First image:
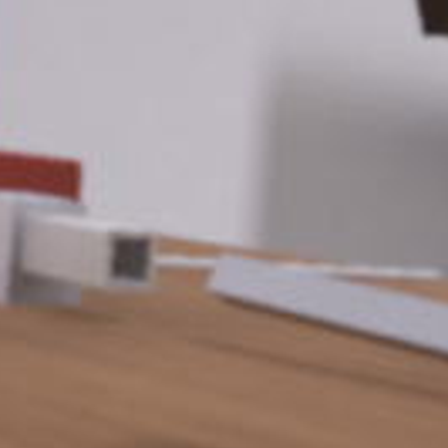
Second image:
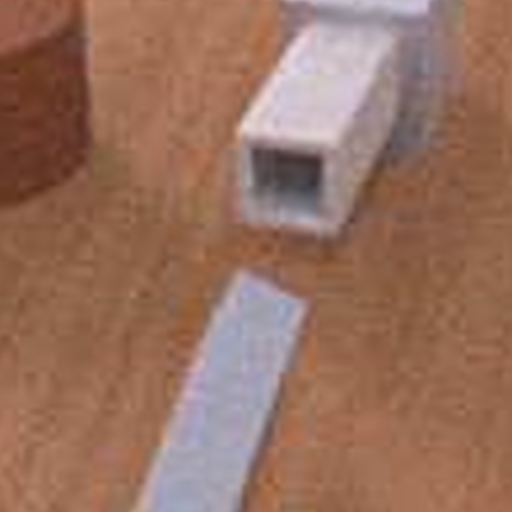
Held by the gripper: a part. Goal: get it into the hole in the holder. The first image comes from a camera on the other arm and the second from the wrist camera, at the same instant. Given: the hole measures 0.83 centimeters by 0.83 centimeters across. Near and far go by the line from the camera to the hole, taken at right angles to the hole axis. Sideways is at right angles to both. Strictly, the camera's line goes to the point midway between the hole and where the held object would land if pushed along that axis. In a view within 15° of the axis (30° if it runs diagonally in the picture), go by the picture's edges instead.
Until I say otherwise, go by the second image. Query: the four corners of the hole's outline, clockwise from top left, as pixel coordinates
(248, 146), (323, 156), (323, 221), (250, 211)

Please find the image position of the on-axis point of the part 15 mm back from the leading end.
(222, 407)

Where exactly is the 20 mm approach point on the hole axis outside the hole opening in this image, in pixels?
(230, 284)

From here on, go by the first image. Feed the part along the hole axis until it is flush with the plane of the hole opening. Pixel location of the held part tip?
(147, 263)

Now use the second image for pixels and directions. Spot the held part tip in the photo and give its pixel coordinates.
(258, 311)

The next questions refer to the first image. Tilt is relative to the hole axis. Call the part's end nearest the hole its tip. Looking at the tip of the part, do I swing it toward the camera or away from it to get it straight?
Away

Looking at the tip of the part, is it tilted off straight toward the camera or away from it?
Toward

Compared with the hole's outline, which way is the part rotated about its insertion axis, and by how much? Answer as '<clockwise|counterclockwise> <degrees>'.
clockwise 26

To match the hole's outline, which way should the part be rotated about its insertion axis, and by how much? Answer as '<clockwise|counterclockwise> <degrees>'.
counterclockwise 26

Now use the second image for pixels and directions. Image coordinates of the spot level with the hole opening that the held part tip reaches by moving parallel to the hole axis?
(321, 192)

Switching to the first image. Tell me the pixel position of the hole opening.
(130, 260)

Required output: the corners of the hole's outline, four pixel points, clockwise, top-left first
(113, 238), (150, 239), (146, 282), (110, 282)

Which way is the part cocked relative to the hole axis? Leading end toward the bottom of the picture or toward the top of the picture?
Up

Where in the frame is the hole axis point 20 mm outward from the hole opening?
(198, 274)

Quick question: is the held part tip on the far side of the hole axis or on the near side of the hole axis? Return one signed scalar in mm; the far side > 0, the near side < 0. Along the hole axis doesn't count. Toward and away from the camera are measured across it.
+4.0

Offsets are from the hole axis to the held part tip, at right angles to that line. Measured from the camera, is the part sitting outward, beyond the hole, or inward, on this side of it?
Outward

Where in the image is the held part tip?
(226, 279)

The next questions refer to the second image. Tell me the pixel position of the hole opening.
(286, 184)
